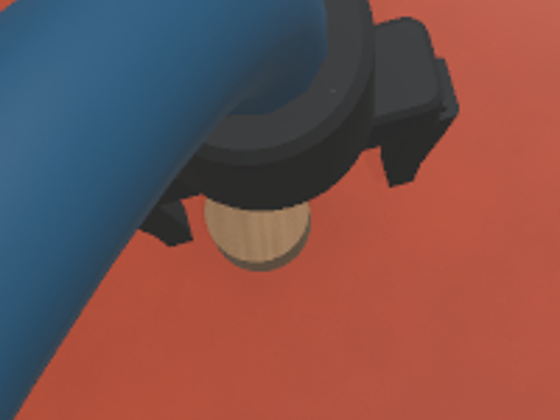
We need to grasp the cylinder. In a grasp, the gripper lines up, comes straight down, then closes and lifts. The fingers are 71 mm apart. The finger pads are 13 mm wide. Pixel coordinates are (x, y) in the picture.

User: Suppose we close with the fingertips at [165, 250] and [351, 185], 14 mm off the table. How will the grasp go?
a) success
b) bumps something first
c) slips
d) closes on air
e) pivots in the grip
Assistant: a
